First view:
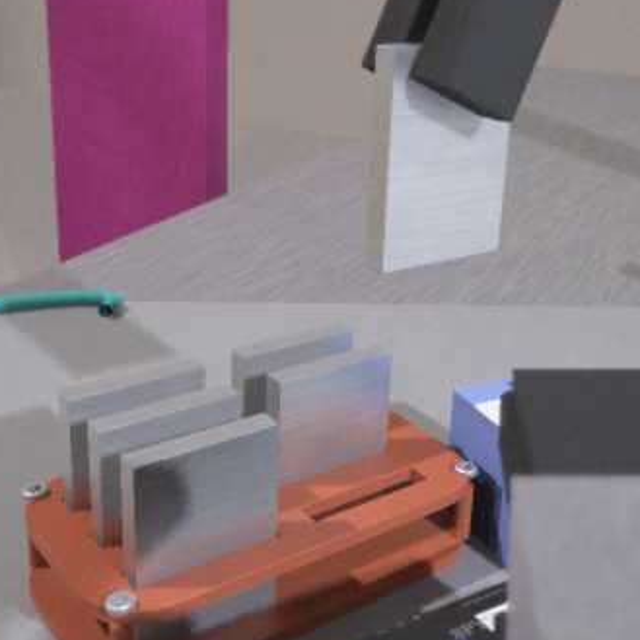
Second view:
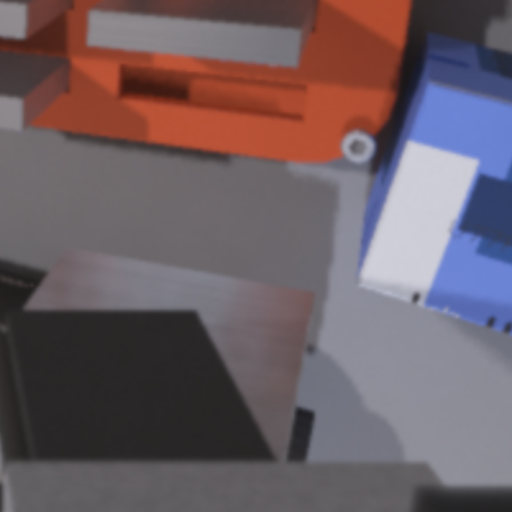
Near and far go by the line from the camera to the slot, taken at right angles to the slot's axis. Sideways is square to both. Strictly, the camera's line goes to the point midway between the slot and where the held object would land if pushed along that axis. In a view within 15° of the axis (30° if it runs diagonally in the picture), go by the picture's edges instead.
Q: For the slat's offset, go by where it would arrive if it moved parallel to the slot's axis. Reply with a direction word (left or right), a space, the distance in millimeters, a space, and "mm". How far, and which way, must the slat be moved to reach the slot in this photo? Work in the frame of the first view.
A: left 13 mm
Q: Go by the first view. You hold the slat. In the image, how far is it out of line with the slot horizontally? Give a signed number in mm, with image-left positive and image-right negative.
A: -13 mm
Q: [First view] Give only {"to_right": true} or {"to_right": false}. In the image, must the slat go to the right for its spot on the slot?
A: {"to_right": false}
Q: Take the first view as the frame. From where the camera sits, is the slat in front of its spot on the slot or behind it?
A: in front
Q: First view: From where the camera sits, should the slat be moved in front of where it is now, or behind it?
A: behind
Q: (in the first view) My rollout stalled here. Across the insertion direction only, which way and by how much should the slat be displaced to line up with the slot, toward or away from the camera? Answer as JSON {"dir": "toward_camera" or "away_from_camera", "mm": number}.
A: {"dir": "away_from_camera", "mm": 3}
